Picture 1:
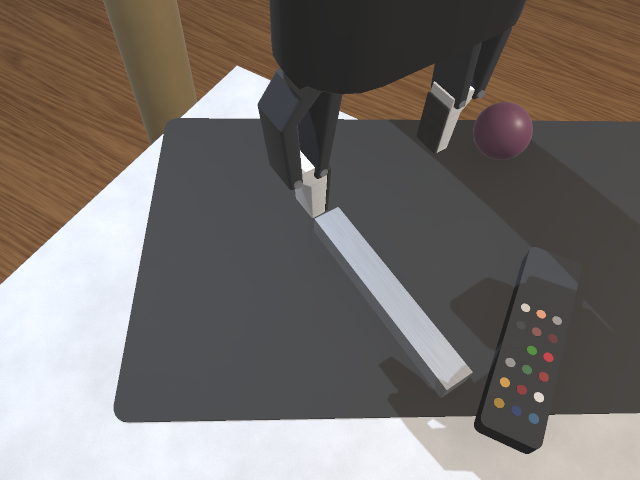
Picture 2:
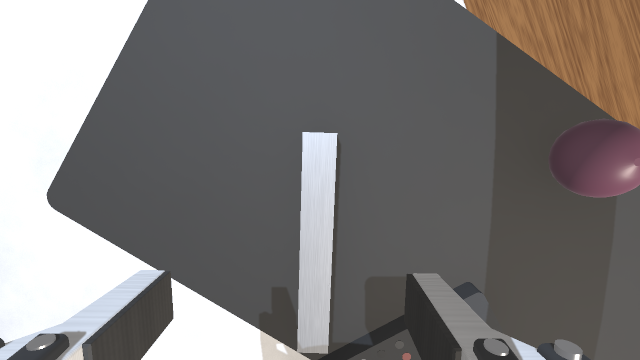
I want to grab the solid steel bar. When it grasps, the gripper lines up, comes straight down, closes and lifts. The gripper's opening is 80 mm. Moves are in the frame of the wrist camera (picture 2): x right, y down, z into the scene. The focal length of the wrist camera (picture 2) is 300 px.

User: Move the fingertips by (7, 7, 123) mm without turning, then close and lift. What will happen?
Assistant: It's held firmly, and lifts cleanly.

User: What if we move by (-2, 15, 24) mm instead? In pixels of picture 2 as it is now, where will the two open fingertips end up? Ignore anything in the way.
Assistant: (196, 308) and (385, 310)

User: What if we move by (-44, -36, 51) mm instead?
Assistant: (134, 186) and (290, 188)

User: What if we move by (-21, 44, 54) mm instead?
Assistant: (183, 338) and (335, 340)

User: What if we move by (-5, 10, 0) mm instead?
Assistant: (158, 322) and (390, 324)
